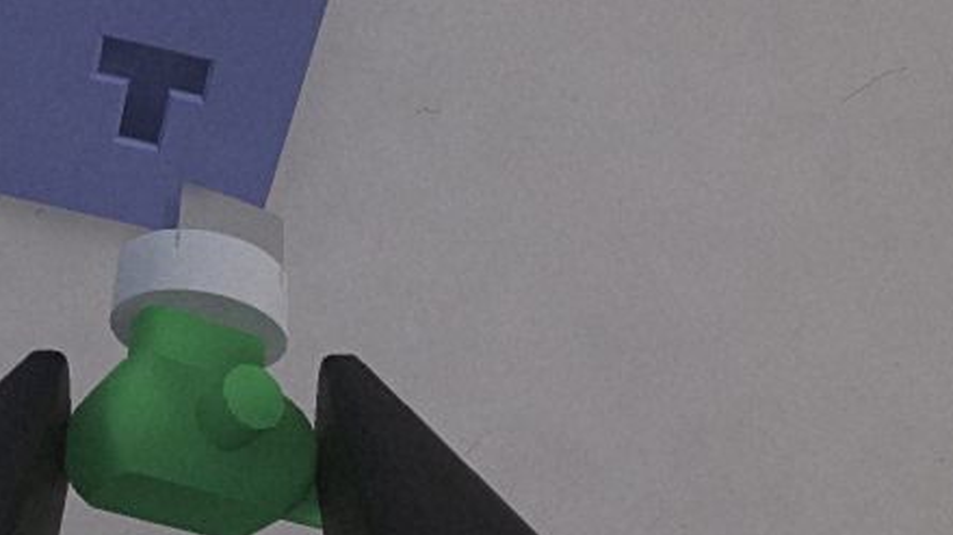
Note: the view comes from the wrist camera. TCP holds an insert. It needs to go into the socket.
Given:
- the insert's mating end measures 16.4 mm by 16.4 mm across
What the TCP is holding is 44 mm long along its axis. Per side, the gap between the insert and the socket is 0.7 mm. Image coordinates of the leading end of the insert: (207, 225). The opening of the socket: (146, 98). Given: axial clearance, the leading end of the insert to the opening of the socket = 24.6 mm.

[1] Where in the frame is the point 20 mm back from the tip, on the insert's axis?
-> (198, 342)
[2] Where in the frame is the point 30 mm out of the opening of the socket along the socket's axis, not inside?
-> (117, 193)
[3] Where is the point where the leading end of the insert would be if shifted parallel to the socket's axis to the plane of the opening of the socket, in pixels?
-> (219, 145)
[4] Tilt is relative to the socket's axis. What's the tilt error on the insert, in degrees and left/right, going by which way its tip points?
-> 5° left
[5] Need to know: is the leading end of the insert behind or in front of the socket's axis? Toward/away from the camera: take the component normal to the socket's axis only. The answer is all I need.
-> behind
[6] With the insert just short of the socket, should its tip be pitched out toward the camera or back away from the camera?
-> Back away from the camera
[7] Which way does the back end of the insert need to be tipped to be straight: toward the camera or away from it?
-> The back end needs to be tipped toward the camera.
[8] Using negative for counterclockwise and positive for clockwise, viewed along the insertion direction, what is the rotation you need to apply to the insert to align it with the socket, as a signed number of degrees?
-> -17°
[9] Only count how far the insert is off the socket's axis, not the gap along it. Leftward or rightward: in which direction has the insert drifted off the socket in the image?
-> Rightward
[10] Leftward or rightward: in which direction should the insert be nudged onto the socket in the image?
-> Leftward
